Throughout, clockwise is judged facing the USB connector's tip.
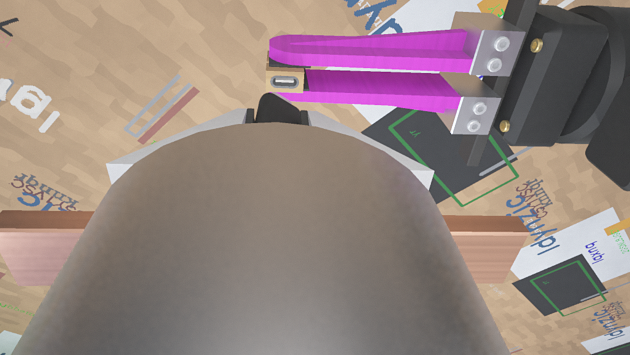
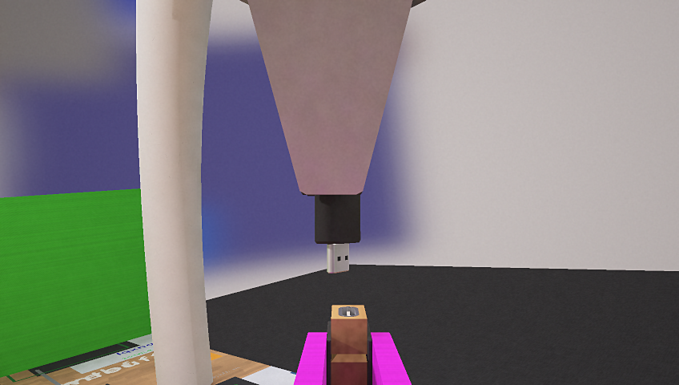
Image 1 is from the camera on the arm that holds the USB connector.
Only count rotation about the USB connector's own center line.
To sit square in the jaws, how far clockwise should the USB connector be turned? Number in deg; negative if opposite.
30
